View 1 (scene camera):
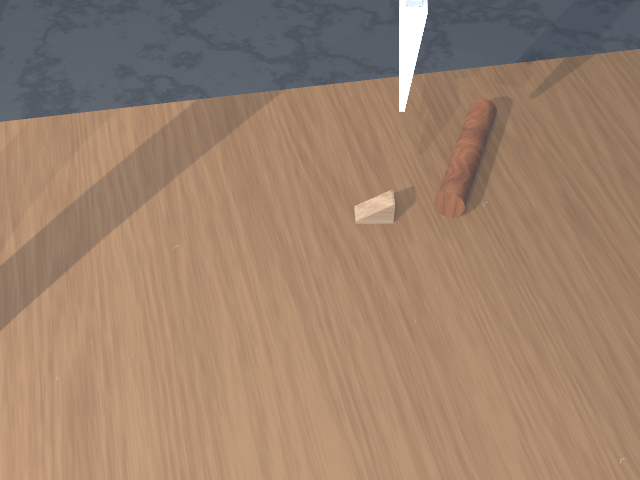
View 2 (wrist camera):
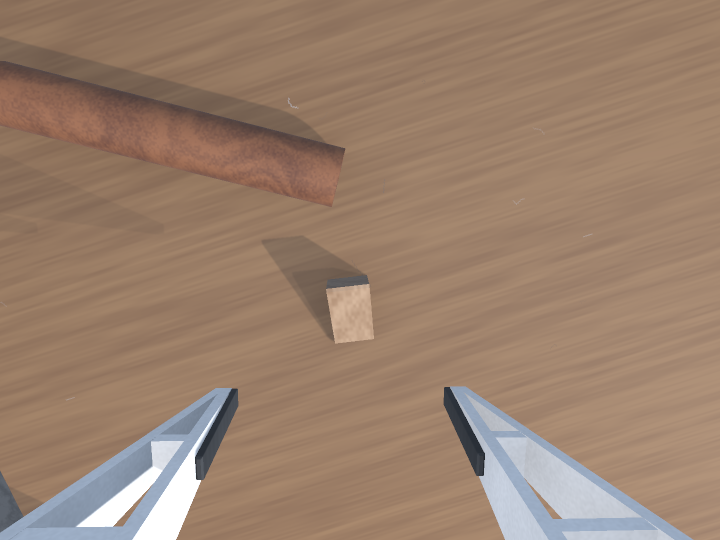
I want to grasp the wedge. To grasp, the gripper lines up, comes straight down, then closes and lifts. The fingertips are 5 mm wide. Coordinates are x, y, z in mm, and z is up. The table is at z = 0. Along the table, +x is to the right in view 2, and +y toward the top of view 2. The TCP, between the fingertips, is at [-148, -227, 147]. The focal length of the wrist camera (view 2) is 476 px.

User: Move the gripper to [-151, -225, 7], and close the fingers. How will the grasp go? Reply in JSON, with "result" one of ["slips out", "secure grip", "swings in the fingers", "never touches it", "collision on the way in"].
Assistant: {"result": "slips out"}
